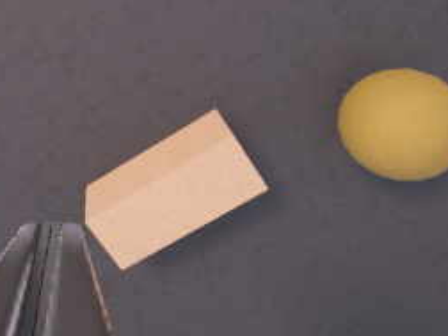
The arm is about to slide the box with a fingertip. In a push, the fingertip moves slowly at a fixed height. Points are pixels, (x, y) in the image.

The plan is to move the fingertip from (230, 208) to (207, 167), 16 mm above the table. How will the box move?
It slides, and turns counterclockwise by about 25° (seen from above).
